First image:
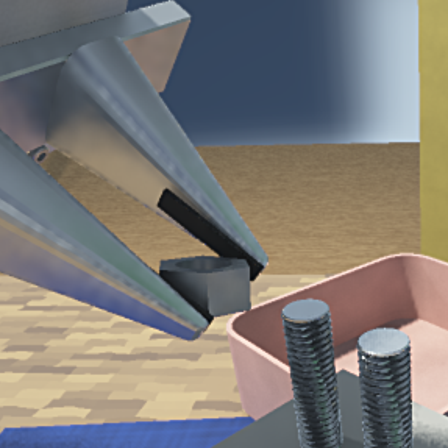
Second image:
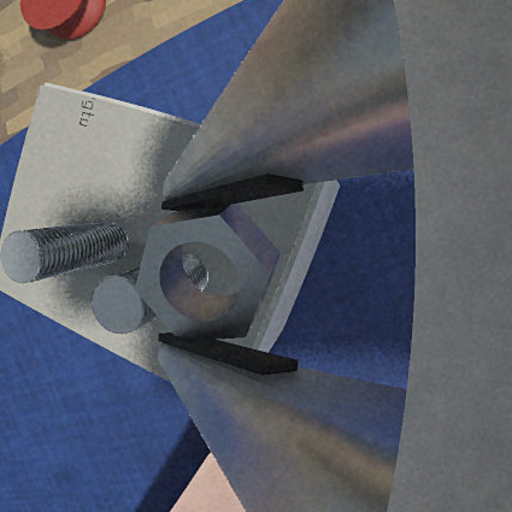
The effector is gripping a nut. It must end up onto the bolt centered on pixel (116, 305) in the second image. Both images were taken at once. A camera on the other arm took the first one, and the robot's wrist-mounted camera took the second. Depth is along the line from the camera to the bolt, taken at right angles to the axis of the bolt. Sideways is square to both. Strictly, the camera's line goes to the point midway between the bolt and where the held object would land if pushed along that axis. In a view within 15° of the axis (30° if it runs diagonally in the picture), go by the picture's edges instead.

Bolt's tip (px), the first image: (305, 308)
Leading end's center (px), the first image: (207, 306)
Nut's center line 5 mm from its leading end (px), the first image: (205, 281)
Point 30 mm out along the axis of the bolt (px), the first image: (286, 155)
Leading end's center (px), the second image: (217, 261)
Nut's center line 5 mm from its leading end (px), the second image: (206, 273)
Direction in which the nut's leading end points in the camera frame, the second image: [0.42, -0.36, 0.83]
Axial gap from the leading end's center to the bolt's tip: 2 mm
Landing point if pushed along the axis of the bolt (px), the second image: (221, 259)
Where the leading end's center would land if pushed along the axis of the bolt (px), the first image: (208, 315)

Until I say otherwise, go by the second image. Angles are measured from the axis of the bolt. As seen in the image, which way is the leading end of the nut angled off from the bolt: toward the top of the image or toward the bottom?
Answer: top

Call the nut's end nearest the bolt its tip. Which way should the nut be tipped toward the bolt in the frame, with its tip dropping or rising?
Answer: dropping

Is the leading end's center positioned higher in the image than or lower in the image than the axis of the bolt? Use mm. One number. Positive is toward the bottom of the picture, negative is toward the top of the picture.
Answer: -1

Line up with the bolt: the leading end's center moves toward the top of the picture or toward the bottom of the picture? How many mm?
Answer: Down, 1 mm

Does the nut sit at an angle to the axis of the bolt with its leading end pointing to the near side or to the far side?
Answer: Near side

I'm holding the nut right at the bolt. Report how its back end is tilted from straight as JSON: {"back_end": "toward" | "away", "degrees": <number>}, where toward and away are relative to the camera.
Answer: {"back_end": "away", "degrees": 4.9}

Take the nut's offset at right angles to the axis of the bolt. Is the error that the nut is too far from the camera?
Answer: No

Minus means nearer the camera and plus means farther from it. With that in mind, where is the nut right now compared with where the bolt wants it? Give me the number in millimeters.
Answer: -19 mm

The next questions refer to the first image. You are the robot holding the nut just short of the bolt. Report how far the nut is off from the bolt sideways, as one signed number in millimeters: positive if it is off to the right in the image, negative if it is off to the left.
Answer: -19 mm

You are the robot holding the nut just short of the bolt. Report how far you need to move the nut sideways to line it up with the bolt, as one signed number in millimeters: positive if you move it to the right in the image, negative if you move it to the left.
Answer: +19 mm
